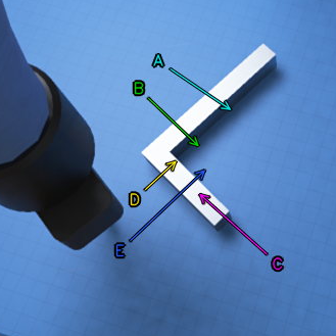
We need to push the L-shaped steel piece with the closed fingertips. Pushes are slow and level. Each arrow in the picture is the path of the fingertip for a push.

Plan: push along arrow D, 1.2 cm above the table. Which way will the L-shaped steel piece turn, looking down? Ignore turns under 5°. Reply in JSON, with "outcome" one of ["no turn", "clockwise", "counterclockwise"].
{"outcome": "no turn"}
